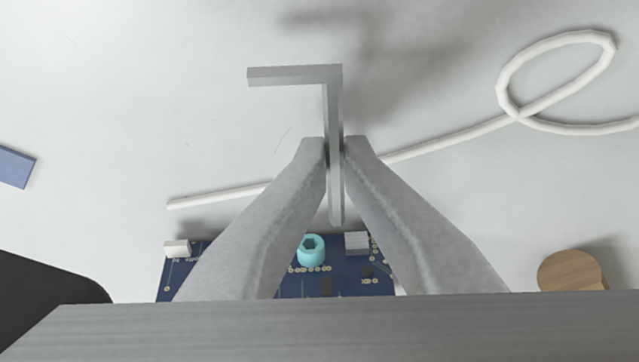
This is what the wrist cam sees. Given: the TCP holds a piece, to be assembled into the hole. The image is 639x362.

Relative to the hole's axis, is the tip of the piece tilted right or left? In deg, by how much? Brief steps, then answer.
Tip at [337, 221]
50 mm back along its center line: [333, 114]
If it were straight, that would be at [333, 108]
The difference has a component of 0.5 px left
At about 3.42 px/mm, that's 0.5 / 3.42 = 0.1 mm
Its rear end leans asin(0.1 / 50) = 0° that way
Final answer: 0 deg
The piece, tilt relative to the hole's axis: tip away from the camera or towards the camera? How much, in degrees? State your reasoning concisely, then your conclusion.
If it were straight, the piece would be seen about 41° from end-on
It's seen about 38° from end-on
Its rear end leans 41 - 38 = 3° towards the camera, so its tip points away from the camera
Final answer: away, 3 deg
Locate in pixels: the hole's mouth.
[310, 243]
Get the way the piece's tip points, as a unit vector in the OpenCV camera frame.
[0.05, 0.68, 0.73]
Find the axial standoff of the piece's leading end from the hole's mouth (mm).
12.1 mm
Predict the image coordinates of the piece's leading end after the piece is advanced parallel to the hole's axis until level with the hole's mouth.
[337, 242]
